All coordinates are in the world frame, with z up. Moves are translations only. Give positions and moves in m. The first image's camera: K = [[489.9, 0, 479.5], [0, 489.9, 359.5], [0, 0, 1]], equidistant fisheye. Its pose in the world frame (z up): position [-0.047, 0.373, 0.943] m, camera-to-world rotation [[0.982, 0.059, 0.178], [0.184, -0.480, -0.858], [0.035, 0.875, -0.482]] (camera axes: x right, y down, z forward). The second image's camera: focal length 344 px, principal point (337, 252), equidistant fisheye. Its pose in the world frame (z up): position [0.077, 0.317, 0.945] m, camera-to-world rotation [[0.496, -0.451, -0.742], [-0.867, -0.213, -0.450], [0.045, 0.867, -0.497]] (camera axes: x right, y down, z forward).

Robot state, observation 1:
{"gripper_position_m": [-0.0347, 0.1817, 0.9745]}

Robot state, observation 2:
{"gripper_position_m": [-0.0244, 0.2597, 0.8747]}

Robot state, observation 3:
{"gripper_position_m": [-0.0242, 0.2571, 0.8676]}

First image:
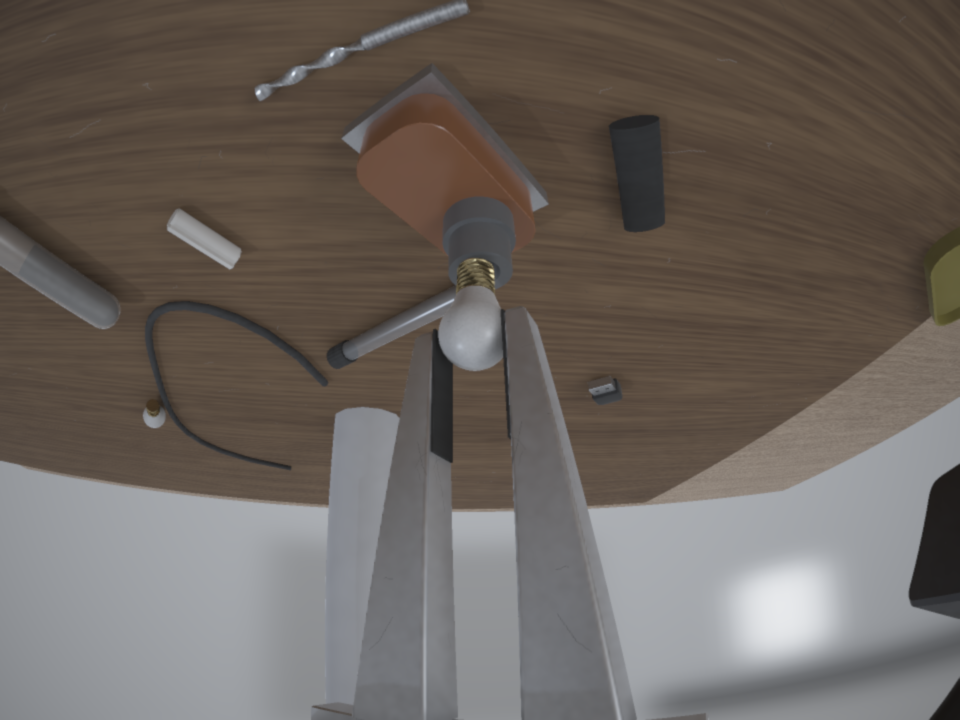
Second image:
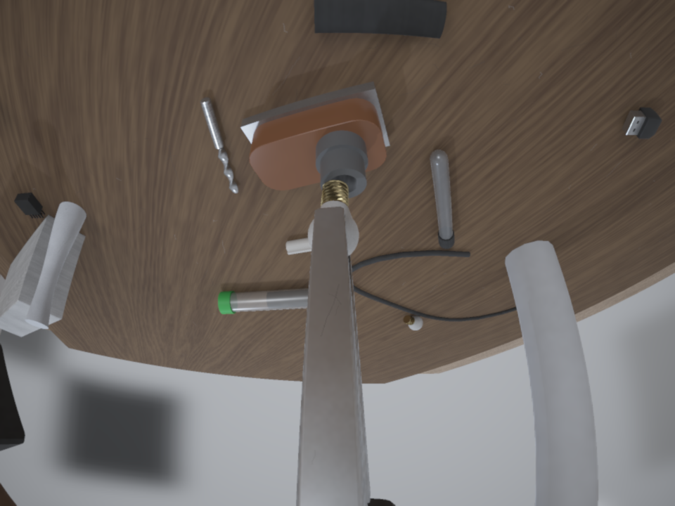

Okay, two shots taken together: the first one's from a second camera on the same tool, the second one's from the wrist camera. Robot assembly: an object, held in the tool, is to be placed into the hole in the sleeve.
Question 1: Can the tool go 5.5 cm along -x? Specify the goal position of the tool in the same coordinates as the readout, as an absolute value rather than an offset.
[-0.0792, 0.2571, 0.8676]
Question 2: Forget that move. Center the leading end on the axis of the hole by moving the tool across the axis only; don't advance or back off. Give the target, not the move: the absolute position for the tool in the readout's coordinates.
[-0.0220, 0.2541, 0.8676]
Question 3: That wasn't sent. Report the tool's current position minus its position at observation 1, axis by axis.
[0.0105, 0.0754, -0.1069]
